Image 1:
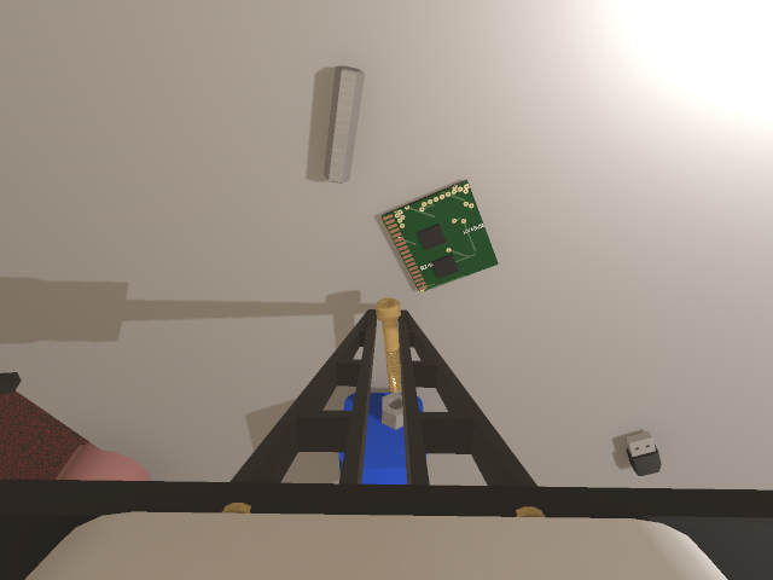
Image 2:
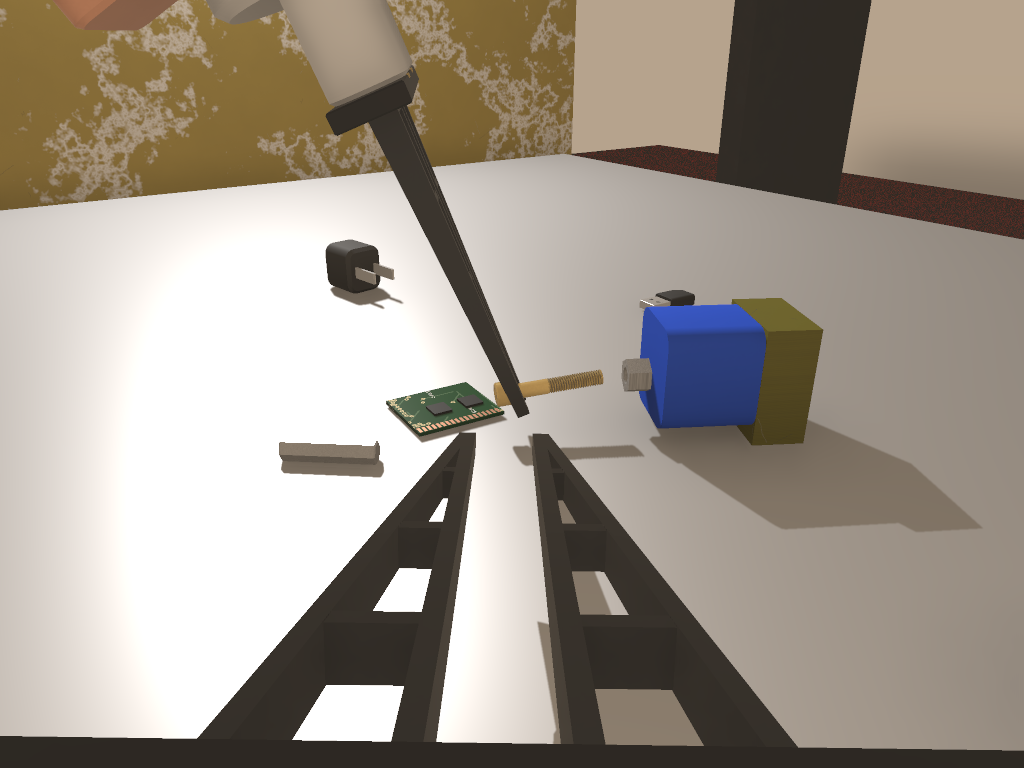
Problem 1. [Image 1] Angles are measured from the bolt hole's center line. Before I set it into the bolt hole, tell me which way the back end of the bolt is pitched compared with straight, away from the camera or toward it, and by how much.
Away from the camera by 5°
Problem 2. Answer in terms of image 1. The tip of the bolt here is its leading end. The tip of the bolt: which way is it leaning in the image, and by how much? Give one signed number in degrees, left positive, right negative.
-6°
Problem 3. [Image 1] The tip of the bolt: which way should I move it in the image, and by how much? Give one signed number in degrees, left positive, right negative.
6°
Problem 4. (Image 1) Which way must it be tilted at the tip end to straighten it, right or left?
left
